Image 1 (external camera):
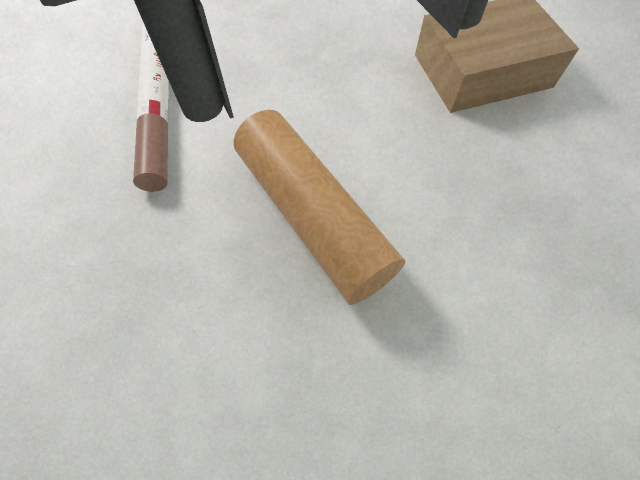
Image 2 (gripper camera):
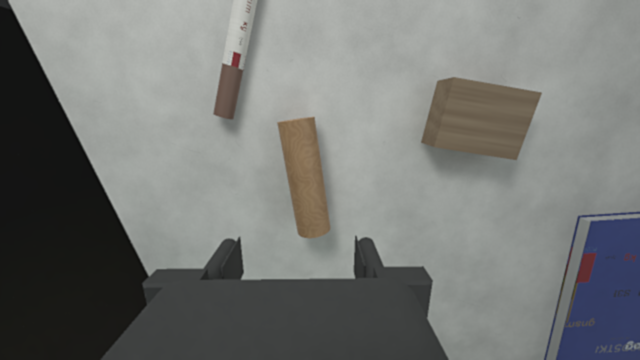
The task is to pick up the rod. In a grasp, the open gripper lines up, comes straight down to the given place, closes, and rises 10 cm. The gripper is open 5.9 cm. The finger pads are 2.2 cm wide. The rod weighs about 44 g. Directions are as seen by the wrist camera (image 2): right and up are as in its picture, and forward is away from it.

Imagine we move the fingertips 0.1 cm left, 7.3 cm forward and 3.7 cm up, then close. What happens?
It slips out of the fingers as they lift.

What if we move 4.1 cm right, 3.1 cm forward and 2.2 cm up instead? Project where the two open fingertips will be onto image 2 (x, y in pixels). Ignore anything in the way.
(320, 206) and (411, 205)

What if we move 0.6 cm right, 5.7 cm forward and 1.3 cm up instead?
(273, 215) and (351, 214)
